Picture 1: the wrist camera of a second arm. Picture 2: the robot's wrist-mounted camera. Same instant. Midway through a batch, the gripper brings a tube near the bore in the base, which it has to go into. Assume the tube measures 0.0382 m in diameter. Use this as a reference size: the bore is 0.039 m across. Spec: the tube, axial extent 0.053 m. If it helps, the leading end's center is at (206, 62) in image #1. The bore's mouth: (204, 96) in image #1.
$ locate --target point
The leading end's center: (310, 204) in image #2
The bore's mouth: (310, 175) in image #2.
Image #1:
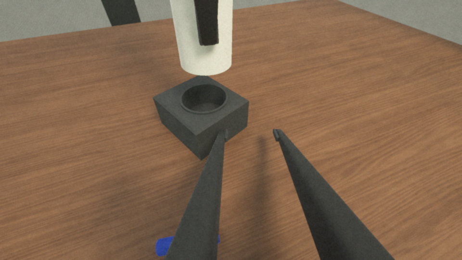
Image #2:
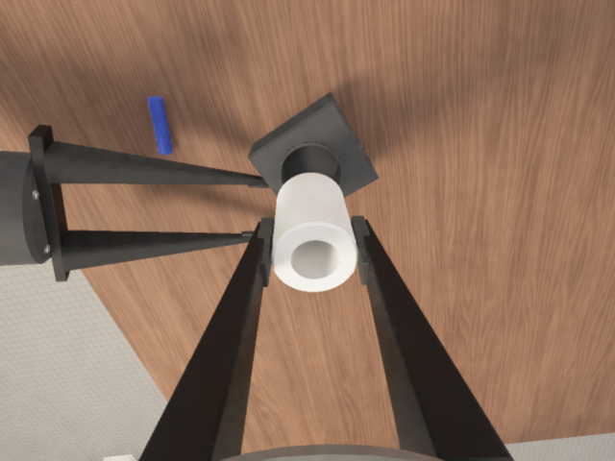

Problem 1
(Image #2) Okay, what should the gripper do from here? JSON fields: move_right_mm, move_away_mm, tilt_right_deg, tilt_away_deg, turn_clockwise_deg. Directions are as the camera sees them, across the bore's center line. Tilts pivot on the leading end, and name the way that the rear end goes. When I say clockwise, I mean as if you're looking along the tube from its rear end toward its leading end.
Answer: {"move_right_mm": 1.0, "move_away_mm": -5.1, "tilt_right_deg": -1, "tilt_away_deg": -2, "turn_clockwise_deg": 0}
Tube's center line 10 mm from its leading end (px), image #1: (205, 49)
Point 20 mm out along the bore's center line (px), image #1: (201, 76)
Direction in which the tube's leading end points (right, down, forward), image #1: [-0.02, 0.71, 0.70]
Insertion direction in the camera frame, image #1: [0.01, 0.69, 0.73]
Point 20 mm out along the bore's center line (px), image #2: (311, 187)
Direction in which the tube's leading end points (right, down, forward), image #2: [-0.03, -0.52, 0.85]
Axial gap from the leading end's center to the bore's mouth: 32.1 mm
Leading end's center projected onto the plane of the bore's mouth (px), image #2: (309, 182)
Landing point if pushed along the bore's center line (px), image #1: (209, 96)
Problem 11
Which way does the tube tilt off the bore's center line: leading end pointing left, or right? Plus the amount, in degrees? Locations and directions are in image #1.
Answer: 1.7 degrees left
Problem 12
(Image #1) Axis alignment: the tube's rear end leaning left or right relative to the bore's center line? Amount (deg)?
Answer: 1.7 degrees right
